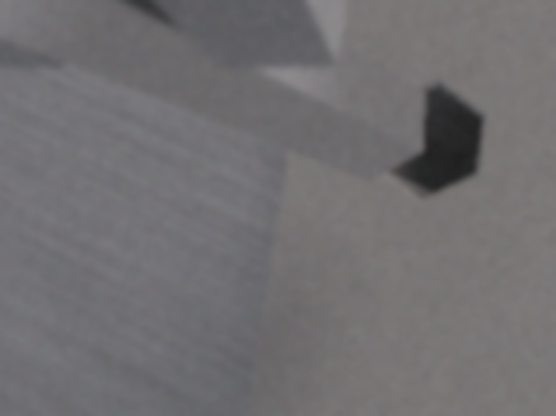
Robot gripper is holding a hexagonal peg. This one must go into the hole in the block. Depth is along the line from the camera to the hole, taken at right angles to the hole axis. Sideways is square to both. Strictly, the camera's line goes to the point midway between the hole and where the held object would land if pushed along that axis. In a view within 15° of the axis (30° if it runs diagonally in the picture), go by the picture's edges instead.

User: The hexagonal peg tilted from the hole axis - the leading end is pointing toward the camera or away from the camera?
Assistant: toward
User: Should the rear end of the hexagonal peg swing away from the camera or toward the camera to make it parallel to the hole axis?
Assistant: toward
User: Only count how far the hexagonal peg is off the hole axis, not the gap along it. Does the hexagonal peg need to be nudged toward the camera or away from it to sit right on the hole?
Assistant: Away from it
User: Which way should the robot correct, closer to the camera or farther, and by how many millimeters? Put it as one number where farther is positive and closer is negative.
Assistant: +1 mm
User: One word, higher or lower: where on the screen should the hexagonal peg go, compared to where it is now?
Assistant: higher
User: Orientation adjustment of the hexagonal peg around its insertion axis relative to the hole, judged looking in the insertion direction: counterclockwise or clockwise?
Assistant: clockwise
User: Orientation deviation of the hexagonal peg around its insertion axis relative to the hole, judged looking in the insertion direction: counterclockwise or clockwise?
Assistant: counterclockwise
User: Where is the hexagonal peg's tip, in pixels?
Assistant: (372, 121)
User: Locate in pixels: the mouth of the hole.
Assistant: (429, 141)
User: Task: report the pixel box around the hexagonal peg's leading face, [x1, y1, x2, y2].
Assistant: [319, 66, 424, 177]
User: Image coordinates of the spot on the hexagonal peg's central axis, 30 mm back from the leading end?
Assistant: (182, 26)
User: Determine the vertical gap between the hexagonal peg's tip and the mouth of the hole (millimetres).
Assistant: 17 mm
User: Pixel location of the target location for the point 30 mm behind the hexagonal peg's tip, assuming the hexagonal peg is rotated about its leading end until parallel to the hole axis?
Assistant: (206, 26)
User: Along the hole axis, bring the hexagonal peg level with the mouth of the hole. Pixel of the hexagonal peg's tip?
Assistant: (432, 156)
